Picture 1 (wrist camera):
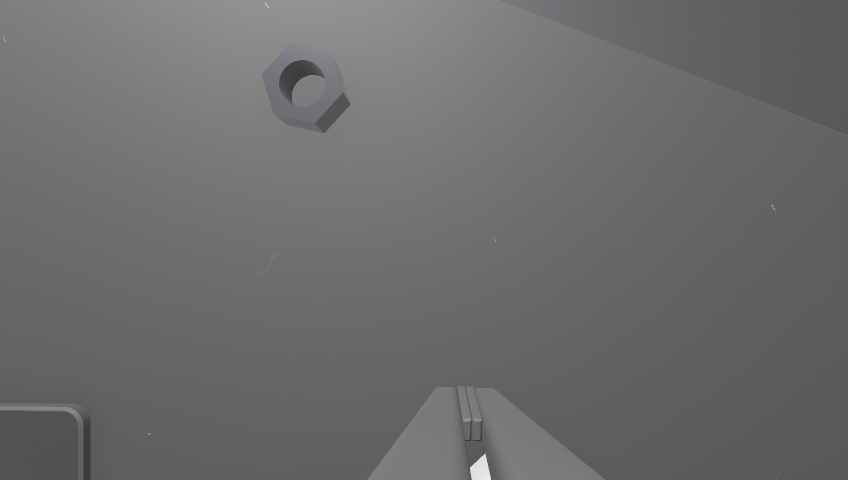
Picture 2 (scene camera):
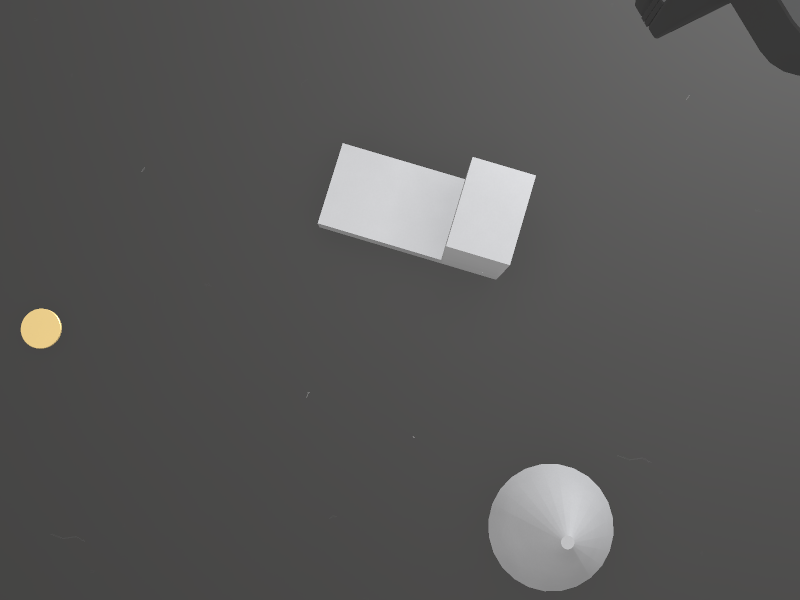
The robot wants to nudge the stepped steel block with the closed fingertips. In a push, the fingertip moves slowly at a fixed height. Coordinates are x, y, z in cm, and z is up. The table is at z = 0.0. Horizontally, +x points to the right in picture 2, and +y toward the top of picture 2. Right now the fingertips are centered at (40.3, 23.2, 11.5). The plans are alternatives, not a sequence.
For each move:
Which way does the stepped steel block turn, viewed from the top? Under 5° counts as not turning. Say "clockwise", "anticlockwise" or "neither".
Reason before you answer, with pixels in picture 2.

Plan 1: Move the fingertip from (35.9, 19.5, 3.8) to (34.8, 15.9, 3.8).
Center of mass: (455, 216)
Path: (523, 147) to (502, 216)
Looking along the push, its line passes 2.3 cm left of the center of mass.
Pushing on the left turns it clockwise.
Answer: clockwise

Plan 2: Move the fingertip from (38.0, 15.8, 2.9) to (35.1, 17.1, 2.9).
Center of mass: (455, 216)
Path: (562, 222) to (506, 197)
Looking along the push, its line passes 1.9 cm right of the center of mass.
Pushing on the right turns it counterclockwise.
Answer: anticlockwise
